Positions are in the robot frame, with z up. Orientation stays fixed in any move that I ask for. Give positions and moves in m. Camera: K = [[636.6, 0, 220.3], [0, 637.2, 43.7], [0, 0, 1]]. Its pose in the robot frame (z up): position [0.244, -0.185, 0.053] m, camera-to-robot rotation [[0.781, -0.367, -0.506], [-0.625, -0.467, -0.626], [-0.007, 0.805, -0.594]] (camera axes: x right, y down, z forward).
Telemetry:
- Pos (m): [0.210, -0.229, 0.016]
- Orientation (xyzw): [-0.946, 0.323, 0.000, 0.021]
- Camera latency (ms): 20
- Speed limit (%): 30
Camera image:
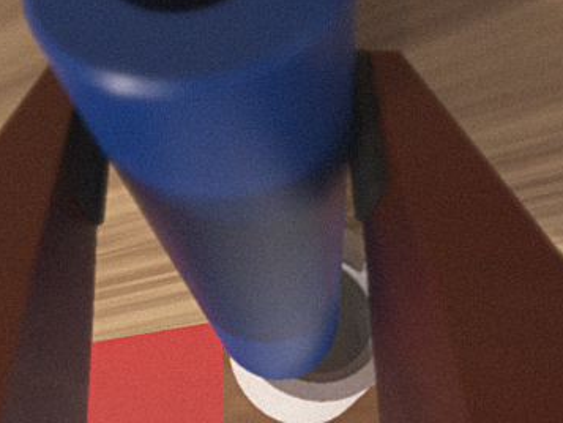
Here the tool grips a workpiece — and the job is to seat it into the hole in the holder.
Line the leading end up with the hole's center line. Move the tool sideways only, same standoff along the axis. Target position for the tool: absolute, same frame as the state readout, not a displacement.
[0.216, -0.234, 0.014]

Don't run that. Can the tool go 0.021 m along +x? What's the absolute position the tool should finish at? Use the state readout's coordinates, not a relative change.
[0.231, -0.229, 0.016]
